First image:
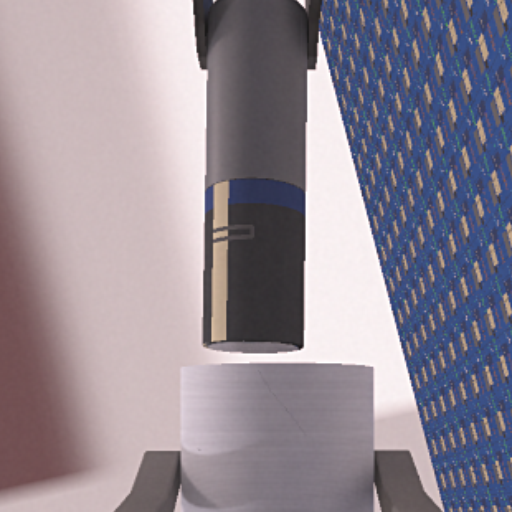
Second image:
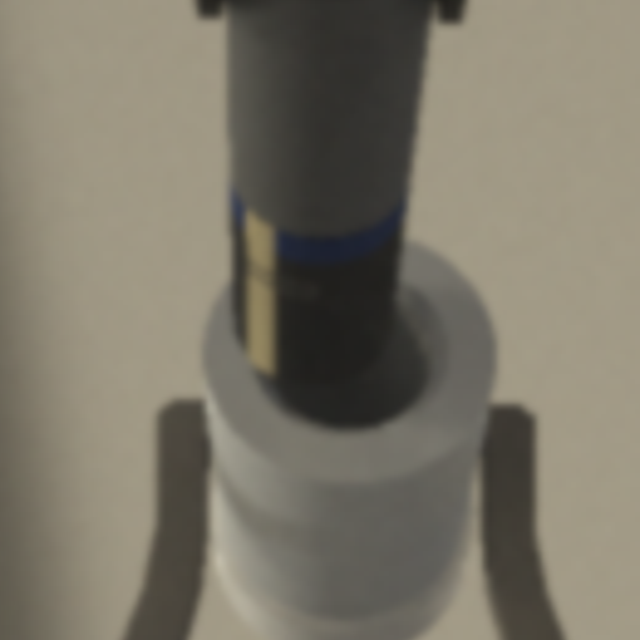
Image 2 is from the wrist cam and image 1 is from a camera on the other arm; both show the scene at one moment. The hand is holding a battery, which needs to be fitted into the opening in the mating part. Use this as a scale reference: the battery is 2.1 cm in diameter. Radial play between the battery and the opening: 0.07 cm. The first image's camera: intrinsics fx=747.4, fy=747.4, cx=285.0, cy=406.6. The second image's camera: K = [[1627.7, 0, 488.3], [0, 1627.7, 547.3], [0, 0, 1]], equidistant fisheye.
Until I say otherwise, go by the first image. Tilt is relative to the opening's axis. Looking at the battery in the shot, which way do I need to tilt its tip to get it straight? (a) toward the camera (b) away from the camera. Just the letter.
b
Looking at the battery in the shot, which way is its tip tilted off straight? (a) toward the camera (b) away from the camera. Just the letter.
a
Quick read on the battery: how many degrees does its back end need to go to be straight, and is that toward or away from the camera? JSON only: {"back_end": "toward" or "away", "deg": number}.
{"back_end": "toward", "deg": 2.1}
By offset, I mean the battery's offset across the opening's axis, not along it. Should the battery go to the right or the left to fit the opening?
It should go to the right.
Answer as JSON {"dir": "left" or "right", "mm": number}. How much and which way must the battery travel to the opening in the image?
{"dir": "right", "mm": 5}
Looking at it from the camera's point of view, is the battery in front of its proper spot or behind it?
behind
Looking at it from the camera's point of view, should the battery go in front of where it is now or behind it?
front
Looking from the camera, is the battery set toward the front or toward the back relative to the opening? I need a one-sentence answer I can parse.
It is set toward the back.
